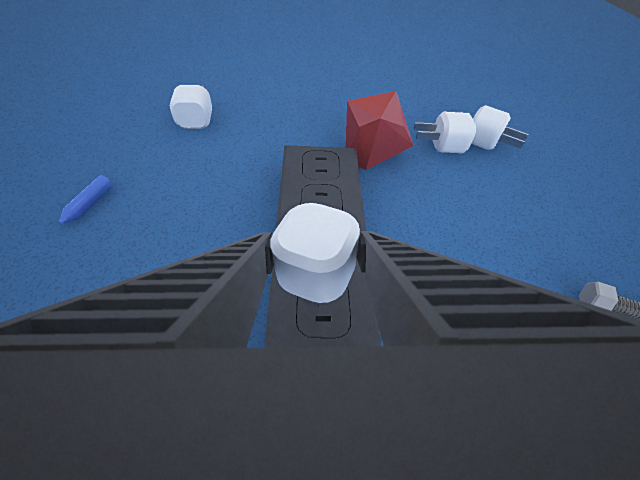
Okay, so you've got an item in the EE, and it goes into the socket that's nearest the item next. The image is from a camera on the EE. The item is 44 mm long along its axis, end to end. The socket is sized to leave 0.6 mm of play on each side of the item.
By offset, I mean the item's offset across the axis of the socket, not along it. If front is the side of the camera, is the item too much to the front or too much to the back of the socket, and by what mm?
Too much to the front, 0.9 mm.
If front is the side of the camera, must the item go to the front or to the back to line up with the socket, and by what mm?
To the back, 0.9 mm.
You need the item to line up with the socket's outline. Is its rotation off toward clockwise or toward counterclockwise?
It's off toward clockwise.
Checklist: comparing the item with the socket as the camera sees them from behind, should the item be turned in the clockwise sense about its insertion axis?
No
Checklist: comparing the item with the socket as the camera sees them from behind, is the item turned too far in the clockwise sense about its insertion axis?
Yes
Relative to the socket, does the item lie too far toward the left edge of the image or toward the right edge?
It lies too far toward the left edge.
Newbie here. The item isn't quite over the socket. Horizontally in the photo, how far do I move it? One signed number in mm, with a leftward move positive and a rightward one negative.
-3.2 mm
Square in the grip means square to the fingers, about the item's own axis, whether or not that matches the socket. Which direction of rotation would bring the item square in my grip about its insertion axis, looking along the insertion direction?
Counterclockwise
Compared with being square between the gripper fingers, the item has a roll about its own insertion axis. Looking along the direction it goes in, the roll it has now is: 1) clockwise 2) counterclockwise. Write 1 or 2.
1
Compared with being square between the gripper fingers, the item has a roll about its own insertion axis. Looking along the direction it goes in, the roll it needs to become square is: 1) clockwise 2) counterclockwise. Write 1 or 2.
2
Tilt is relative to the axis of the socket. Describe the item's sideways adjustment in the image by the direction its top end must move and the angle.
Right, 4°
